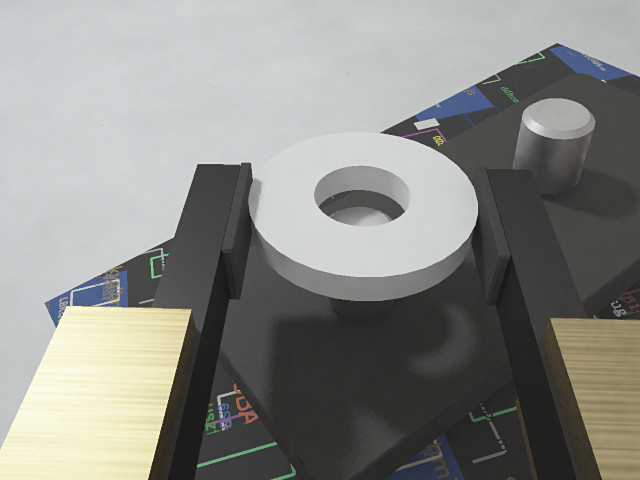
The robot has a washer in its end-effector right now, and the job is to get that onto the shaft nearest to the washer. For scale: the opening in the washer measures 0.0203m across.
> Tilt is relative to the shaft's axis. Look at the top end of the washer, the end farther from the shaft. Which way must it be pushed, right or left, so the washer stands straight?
Left
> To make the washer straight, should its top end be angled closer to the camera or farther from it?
It should be angled closer to the camera.
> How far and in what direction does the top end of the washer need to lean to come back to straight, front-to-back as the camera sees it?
2° toward the camera
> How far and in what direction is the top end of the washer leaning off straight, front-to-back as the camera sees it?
2° away from the camera
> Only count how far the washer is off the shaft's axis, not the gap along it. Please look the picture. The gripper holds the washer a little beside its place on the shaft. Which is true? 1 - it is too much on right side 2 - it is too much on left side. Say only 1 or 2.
1
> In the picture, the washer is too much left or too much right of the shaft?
Too much right
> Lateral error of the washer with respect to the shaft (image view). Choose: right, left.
Right
